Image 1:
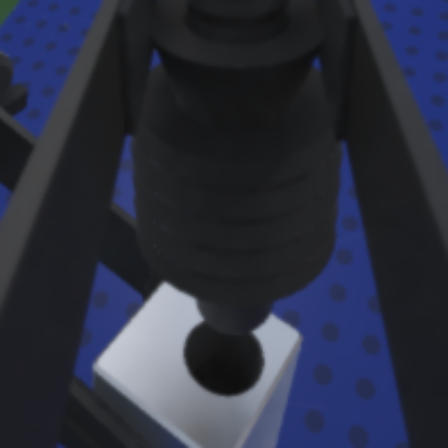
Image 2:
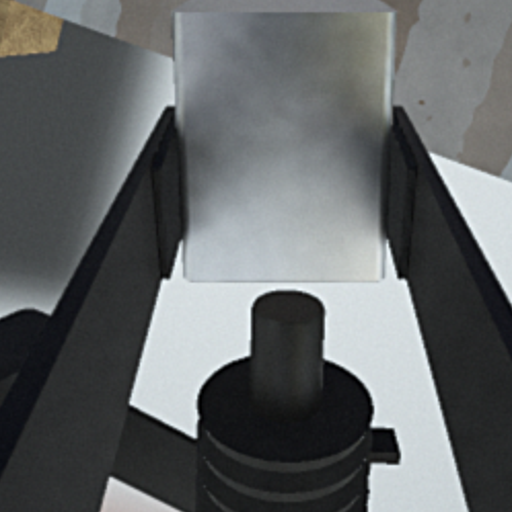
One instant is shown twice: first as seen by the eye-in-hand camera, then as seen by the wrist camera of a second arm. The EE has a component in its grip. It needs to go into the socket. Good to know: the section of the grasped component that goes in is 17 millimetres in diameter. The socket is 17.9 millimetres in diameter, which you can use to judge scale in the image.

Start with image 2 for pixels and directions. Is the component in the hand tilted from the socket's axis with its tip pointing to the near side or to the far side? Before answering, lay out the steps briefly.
Tip at [288, 305]
50 mm back along its center line: [281, 502]
If it were straight, that would be at [288, 482]
The difference has a component of 21.4 px to the near side
At about 3.57 px/mm, that's 21.4 / 3.57 = 6.0 mm
Its tail end leans asin(6.0 / 50) = 7° that way, so its tip points to the far side
=> far side
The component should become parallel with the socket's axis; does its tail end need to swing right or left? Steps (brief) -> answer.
Tip at [288, 305]
50 mm back along its center line: [281, 502]
If it were straight, that would be at [288, 482]
The difference has a component of 6.2 px left
At about 4.11 px/mm, that's 6.2 / 4.11 = 1.5 mm
Its tail end leans asin(1.5 / 50) = 2° that way, so its tip points right
=> right
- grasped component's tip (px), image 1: [234, 301]
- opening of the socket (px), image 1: [223, 354]
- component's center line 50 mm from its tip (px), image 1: [235, 111]
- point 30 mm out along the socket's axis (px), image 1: [240, 263]
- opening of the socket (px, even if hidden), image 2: [292, 228]
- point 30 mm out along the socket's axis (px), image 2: [291, 346]
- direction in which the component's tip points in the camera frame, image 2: [0.03, -0.99, -0.13]
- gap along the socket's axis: 19.4 mm
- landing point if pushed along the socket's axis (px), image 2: [288, 227]
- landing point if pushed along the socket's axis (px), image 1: [224, 358]
